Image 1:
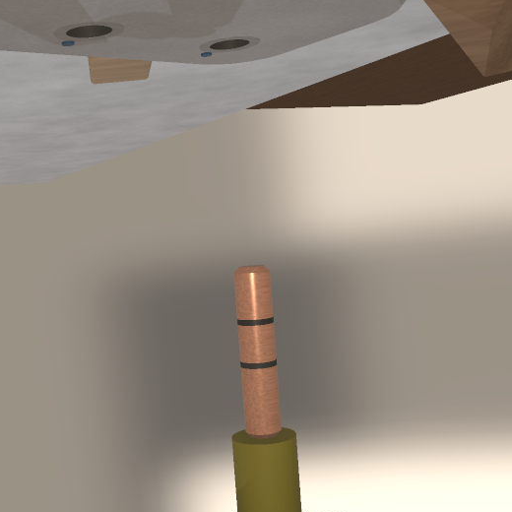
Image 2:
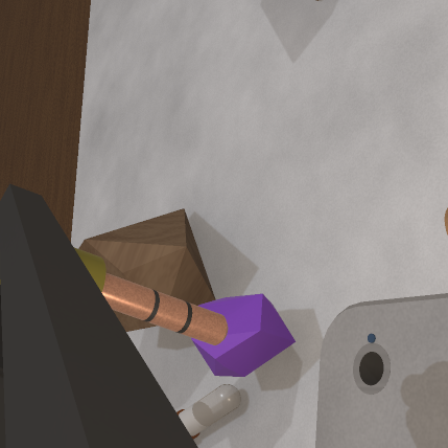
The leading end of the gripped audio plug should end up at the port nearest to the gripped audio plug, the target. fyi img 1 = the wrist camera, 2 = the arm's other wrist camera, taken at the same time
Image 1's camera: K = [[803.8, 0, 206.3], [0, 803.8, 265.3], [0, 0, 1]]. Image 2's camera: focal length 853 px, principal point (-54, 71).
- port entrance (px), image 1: (229, 44)
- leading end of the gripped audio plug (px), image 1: (251, 266)
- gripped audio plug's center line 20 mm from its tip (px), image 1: (259, 379)
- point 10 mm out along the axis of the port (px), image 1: (235, 101)
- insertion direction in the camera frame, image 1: [-0.11, -0.99, -0.04]
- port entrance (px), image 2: (371, 368)
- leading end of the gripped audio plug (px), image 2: (221, 331)
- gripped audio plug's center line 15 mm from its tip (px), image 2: (157, 308)
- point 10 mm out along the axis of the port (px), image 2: (332, 356)
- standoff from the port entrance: 39 mm
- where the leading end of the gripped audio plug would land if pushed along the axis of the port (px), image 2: (381, 379)
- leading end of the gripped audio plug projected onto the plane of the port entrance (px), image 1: (226, 40)
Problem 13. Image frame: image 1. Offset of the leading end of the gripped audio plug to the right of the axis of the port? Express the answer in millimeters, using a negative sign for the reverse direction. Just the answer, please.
-1
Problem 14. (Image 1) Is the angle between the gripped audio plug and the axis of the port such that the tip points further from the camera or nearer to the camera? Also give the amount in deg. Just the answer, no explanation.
1 deg nearer
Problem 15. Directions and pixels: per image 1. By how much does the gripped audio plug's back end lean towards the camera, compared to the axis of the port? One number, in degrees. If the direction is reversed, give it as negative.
-1
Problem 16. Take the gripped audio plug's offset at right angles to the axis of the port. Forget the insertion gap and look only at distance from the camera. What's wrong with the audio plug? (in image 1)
Too close to the camera.
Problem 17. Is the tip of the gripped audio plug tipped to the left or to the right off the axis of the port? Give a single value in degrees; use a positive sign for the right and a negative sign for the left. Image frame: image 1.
2
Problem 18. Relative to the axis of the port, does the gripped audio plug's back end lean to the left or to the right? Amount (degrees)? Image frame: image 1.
2 deg left
